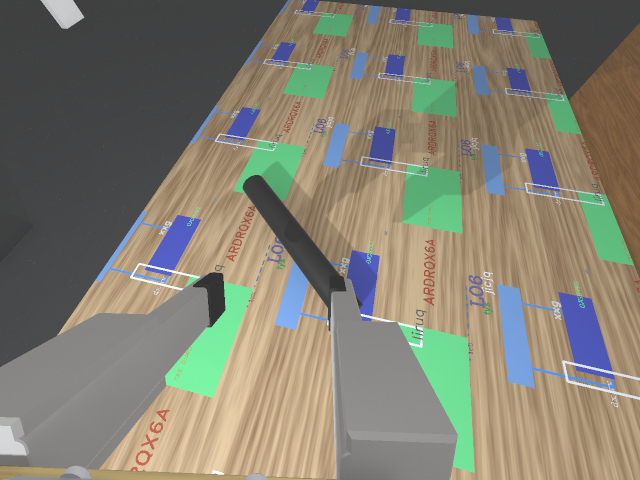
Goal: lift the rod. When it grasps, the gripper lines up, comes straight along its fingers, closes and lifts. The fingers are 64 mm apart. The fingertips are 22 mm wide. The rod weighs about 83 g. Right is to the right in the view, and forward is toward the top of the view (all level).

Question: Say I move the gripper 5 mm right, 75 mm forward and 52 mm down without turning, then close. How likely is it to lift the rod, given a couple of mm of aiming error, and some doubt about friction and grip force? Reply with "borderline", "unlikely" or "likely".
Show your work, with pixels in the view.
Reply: Open fingertips: (263, 230) and (331, 231)
Their height above the table: 25 mm
Way in: clear.
The fingers overlap it by 10 mm from their tips.
They meet a corner or a slope.
That's too steep for friction to hold.
Answer: unlikely

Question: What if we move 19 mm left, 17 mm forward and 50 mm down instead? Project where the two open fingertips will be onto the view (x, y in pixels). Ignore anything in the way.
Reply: (226, 289) and (303, 291)

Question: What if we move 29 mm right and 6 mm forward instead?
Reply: (273, 282) and (375, 285)

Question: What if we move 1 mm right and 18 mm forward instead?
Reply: (231, 265) and (329, 268)

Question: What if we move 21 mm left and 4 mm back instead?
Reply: (188, 299) and (293, 302)

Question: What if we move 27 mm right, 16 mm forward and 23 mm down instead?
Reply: (276, 279) and (364, 281)

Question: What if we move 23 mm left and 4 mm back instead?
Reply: (185, 298) and (290, 301)
